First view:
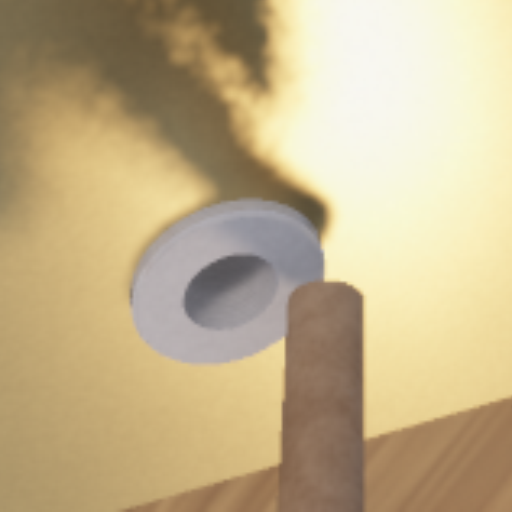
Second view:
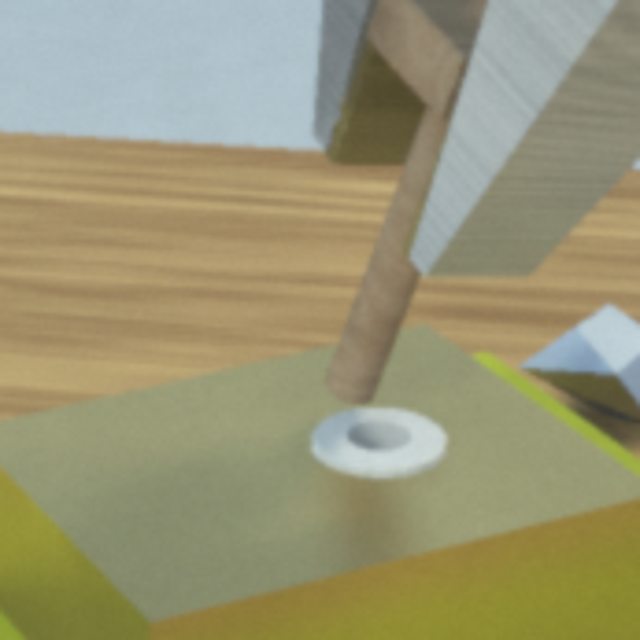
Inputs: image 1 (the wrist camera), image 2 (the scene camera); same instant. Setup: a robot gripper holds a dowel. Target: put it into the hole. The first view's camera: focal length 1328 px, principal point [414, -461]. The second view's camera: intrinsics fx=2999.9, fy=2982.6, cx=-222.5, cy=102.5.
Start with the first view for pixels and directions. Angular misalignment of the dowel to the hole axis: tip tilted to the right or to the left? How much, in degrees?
Right, 15 degrees

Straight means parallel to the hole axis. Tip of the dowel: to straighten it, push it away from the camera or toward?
Away

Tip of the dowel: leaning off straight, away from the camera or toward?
Toward
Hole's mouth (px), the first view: [231, 292]
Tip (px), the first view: [326, 302]
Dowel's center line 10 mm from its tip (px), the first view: [323, 433]
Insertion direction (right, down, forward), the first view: [-0.28, -0.32, 0.91]
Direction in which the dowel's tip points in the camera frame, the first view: [-0.03, -0.51, 0.86]
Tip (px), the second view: [349, 389]
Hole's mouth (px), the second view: [378, 435]
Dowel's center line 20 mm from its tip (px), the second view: [398, 259]
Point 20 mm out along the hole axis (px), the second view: [379, 289]
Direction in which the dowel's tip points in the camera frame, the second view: [-0.20, 0.84, 0.50]
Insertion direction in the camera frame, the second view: [0.07, 0.93, 0.36]
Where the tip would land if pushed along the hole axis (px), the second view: [349, 411]
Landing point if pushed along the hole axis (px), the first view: [318, 270]
